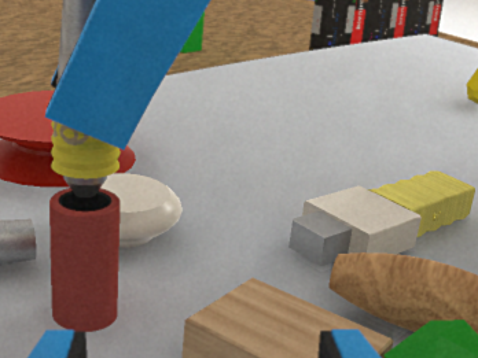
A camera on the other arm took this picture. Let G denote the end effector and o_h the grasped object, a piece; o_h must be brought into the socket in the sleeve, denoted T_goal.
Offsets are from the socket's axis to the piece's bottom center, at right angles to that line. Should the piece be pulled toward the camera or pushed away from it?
pulled

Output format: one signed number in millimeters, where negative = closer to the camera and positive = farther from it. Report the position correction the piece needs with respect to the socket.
-4.1
